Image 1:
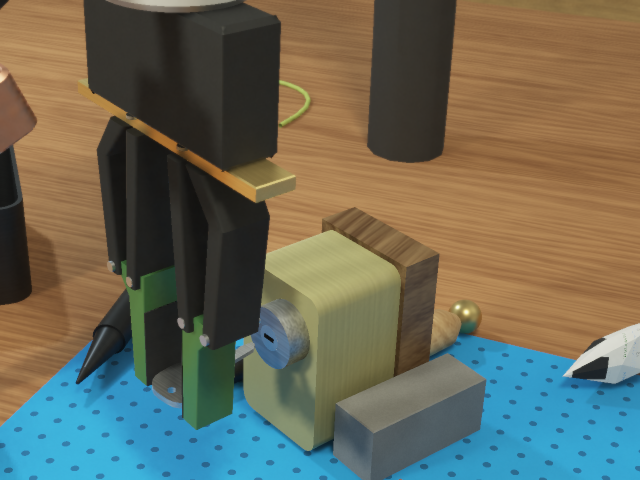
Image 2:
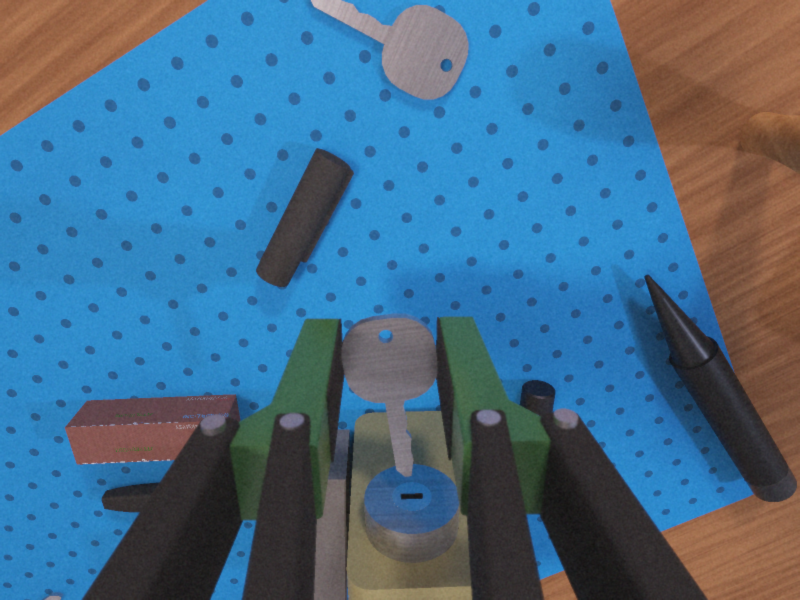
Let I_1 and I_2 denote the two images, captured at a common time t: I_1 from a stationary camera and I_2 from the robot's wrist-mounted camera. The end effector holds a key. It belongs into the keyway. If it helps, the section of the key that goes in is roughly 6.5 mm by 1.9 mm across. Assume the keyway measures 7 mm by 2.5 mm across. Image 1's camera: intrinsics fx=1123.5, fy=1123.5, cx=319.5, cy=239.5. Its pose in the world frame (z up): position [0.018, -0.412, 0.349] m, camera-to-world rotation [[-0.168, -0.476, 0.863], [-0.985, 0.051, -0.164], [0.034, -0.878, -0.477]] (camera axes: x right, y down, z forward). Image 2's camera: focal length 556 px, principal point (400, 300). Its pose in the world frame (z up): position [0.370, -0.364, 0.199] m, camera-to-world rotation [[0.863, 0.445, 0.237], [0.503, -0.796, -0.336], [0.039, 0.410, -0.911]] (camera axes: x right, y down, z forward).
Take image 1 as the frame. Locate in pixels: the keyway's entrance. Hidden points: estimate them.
(269, 338)

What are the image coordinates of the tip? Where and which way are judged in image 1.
(253, 344)

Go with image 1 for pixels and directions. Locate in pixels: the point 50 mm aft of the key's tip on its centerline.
(168, 394)

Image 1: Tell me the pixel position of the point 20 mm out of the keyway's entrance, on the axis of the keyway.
(233, 353)

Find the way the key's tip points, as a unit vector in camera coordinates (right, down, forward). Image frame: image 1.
[0.68, -0.36, 0.64]

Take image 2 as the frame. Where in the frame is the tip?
(408, 474)

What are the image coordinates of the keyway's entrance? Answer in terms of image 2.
(411, 496)

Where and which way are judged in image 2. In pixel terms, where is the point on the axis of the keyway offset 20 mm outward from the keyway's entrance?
(412, 445)

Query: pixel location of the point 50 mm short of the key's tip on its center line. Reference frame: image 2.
(384, 328)

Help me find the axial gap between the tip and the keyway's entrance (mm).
10 mm

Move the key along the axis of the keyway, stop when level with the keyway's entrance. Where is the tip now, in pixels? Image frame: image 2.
(408, 499)

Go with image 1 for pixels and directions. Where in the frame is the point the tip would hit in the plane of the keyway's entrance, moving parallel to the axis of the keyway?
(270, 337)

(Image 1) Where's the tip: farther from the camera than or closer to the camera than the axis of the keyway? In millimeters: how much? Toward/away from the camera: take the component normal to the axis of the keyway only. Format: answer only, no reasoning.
closer, 2 mm

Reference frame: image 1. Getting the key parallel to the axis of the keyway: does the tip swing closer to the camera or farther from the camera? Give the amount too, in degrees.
closer, 4°

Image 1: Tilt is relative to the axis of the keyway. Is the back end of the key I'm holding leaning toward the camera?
Yes.

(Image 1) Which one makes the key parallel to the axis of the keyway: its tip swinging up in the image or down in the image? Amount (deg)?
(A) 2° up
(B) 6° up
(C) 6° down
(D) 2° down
C

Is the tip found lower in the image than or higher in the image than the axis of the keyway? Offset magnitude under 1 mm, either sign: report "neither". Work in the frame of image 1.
neither

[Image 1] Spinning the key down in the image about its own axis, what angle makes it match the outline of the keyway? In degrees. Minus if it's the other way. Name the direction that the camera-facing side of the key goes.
-1
